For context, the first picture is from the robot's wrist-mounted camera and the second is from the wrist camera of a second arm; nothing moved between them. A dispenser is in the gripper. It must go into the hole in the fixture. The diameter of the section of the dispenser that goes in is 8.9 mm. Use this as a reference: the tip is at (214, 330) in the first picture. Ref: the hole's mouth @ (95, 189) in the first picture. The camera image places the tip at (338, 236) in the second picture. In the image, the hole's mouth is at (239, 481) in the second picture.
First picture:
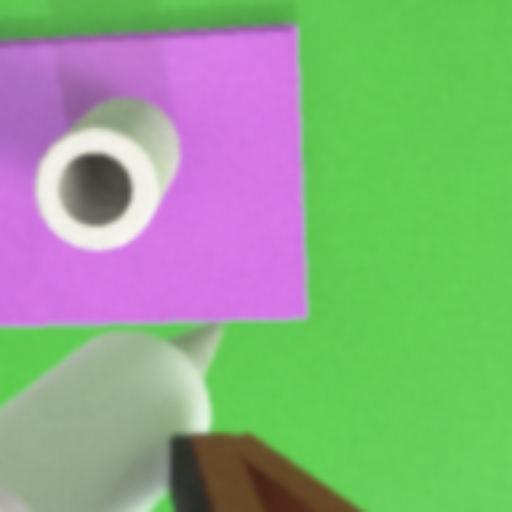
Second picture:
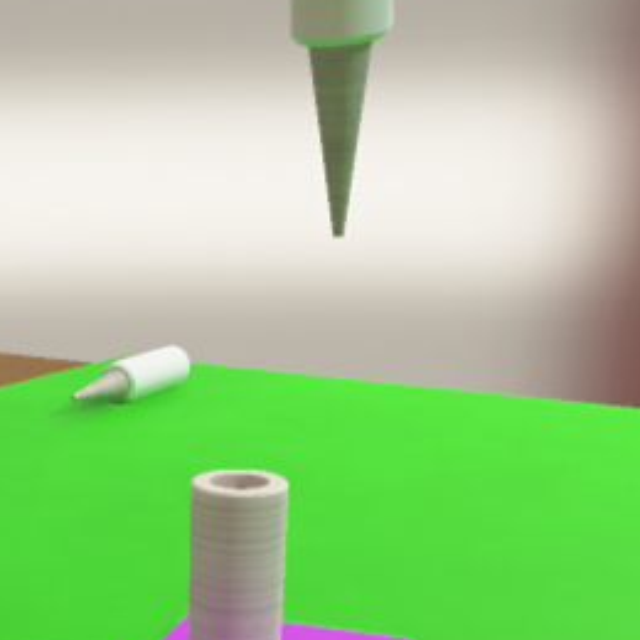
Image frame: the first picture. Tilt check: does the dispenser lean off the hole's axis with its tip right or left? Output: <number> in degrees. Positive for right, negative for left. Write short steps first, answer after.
Tip at (214, 330)
50 mm back along its center line: (39, 495)
If it were straight, that would be at (166, 506)
The difference has a component of 128.8 px left
At about 13.51 px/mm, that's 128.8 / 13.51 = 9.5 mm
Its back end leans asin(9.5 / 50) = 11° that way, so its tip points right
Answer: 11

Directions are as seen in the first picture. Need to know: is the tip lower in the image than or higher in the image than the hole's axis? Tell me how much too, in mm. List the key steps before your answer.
Tip at (214, 330), hole at (95, 189)
Gap along the axis ≈ 34.0 mm
Pushed straight in, it lands at (234, 258)
Its miss has a component of 64.5 px toward the bottom of the picture
Scale that way ≈ 8.1 px/mm
Offset = 64.5 / 8.1 = 8.0 mm
Answer: Lower, 8.0 mm

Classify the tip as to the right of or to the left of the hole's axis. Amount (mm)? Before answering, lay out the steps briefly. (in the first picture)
Tip at (214, 330), hole at (95, 189)
Gap along the axis ≈ 34.0 mm
Pushed straight in, it lands at (234, 258)
Its miss has a component of 140.0 px right
Scale that way ≈ 8.23 px/mm
Offset = 140.0 / 8.23 = 17.0 mm
Answer: Right, 17.0 mm

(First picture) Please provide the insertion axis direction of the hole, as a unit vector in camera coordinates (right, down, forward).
[0.16, -0.24, 0.96]

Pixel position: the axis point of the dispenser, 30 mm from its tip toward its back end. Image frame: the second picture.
(340, 7)

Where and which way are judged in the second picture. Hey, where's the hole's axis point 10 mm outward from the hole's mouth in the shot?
(241, 415)

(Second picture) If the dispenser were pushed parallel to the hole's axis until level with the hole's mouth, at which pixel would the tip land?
(324, 461)
